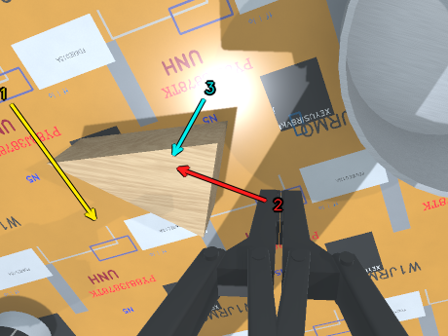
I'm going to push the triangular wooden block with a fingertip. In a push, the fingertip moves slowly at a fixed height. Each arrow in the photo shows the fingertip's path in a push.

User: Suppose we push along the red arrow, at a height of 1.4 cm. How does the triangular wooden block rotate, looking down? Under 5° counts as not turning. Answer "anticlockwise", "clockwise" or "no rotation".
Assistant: no rotation

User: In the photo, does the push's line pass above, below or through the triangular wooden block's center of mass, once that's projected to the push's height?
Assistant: Through it

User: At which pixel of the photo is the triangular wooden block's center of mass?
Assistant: [166, 169]

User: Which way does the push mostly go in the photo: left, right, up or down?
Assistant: left
